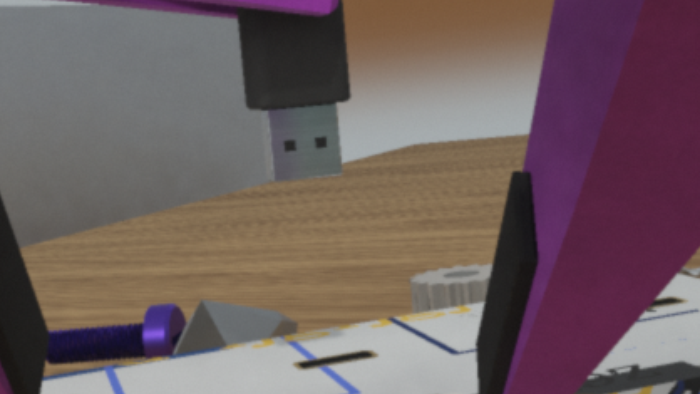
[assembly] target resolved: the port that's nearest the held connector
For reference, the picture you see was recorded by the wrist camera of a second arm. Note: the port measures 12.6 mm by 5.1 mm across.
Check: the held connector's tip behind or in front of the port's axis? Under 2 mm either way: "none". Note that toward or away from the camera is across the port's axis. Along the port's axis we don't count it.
none
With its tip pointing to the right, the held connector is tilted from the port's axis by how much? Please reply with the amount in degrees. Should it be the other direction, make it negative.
-2
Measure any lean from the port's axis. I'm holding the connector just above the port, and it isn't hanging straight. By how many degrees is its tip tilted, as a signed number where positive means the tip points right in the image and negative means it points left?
-2°
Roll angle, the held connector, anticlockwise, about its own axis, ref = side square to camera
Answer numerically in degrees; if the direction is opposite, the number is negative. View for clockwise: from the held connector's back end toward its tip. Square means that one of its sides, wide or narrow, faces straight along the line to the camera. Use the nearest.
15
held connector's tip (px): (305, 178)
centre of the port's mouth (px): (335, 359)
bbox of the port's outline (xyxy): [296, 350, 375, 369]
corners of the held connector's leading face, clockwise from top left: (266, 181), (335, 173), (343, 175), (273, 182)
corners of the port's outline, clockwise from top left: (296, 363), (366, 350), (375, 356), (303, 369)
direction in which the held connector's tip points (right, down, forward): [0.09, 0.99, 0.14]
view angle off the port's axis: 77°
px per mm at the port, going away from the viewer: 1.3
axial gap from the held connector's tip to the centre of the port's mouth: 31.5 mm
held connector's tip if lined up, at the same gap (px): (313, 176)
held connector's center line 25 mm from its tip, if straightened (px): (286, 26)
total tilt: 2°
